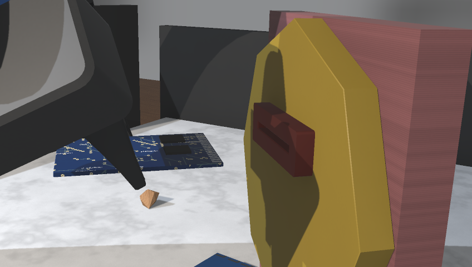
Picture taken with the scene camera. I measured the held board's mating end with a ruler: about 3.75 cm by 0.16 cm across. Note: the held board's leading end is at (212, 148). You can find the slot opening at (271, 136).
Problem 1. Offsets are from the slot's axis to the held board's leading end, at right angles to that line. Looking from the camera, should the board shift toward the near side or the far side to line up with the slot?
Near side

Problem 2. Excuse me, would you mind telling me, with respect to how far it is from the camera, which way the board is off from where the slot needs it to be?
Too far from the camera

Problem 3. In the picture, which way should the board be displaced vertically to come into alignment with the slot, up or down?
Up

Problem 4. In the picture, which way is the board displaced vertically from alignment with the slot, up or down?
Down

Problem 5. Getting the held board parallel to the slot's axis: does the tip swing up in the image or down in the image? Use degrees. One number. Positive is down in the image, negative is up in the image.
0
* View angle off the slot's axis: 72°
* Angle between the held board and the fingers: 63°
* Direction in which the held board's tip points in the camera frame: [0.97, -0.05, 0.25]
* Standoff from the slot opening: 22.8 mm
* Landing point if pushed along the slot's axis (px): (266, 145)
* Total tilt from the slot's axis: 0°
